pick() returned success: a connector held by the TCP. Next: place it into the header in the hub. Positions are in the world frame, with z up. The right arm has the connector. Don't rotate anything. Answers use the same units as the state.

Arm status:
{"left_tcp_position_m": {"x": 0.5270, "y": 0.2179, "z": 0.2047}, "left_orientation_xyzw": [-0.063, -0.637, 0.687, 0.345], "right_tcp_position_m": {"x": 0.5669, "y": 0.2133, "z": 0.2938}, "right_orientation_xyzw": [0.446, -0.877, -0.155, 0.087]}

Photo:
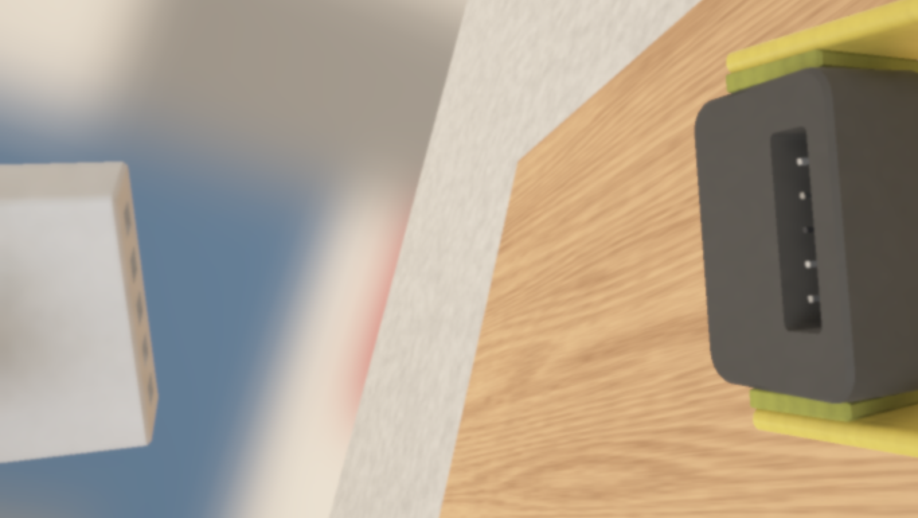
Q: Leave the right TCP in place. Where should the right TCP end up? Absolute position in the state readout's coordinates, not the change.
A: {"x": 0.5669, "y": 0.2133, "z": 0.2938}
